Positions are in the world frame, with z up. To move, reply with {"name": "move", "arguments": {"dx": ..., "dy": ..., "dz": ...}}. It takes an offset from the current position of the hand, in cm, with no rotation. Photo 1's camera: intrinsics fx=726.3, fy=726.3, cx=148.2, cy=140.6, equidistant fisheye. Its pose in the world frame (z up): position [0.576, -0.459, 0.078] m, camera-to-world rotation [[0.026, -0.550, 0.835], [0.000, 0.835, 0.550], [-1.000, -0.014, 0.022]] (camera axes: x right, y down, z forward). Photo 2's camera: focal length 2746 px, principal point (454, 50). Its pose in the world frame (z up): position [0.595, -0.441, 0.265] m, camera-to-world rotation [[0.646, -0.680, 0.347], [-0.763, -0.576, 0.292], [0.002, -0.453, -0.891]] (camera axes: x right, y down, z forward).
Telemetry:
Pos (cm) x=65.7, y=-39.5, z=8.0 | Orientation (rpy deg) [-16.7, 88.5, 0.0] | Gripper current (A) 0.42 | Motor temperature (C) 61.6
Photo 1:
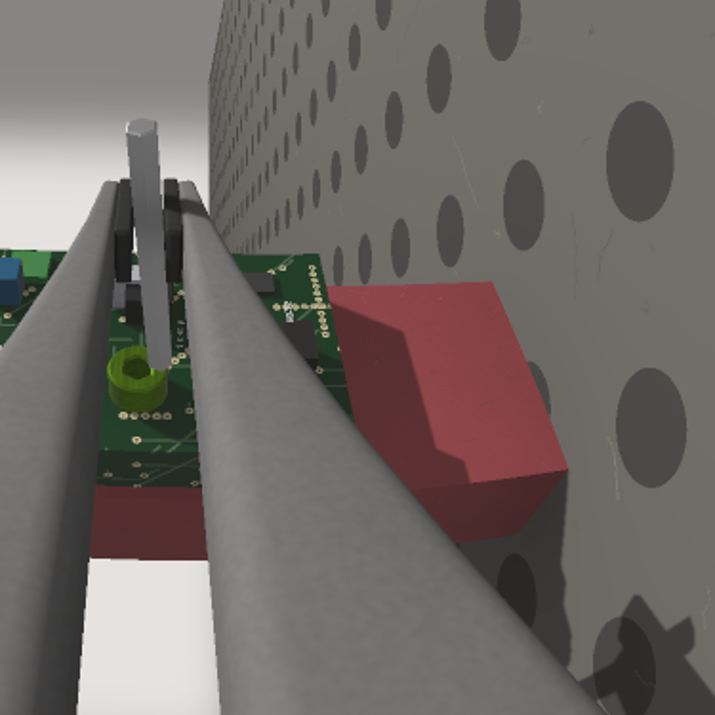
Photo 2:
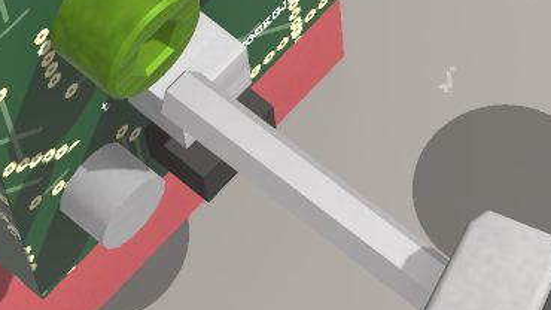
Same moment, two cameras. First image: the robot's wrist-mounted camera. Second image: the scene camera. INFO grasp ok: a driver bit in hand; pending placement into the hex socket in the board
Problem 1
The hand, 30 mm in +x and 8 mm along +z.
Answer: {"name": "move", "arguments": {"dx": 3.0, "dy": 0.0, "dz": 0.8}}
